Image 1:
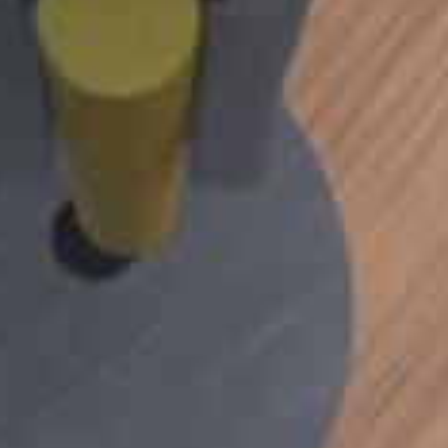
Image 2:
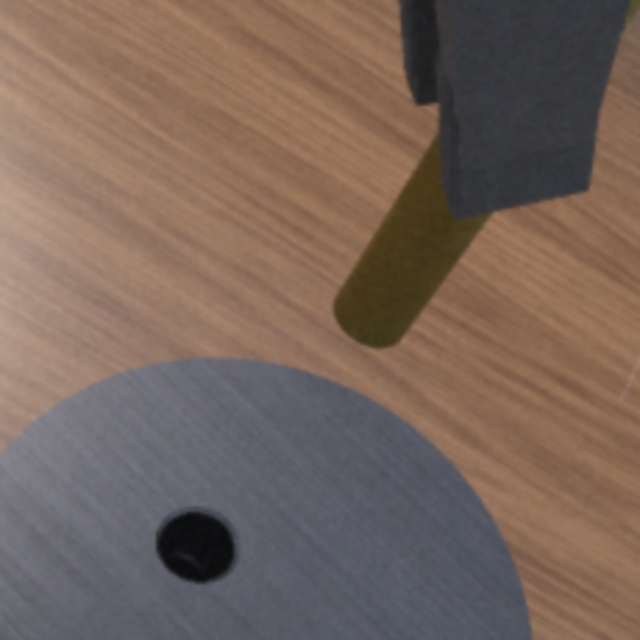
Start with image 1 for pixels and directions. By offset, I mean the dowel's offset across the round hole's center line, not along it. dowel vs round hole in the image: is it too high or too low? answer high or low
low
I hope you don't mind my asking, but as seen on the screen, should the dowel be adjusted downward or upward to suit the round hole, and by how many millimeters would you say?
Upward, 9.0 mm
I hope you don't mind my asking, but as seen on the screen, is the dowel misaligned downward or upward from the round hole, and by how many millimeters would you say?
Downward, 9.0 mm
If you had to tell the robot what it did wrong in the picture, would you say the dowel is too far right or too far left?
I'd say it's too far right.
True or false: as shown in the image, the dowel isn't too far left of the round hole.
True
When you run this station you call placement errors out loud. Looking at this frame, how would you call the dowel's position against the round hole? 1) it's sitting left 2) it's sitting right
2
